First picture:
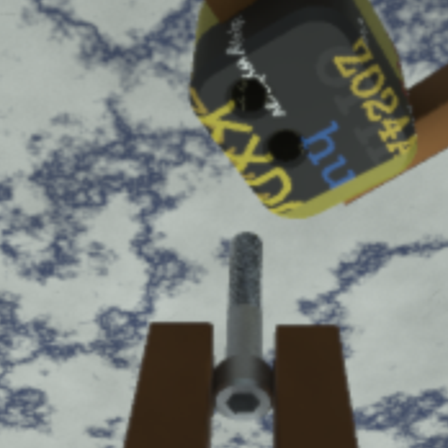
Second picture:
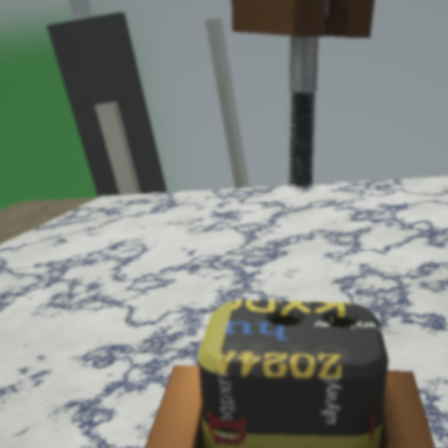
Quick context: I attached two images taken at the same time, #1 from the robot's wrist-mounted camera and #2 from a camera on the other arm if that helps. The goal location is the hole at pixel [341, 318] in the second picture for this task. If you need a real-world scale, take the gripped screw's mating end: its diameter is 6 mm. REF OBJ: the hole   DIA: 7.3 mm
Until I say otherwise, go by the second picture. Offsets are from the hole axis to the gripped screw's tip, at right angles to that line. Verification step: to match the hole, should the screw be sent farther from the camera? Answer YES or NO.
NO

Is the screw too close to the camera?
No.

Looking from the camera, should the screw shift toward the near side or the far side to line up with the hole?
Near side

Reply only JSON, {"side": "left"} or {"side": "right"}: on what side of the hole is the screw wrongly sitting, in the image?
{"side": "left"}

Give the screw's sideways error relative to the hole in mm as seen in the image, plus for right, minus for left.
-10.8 mm
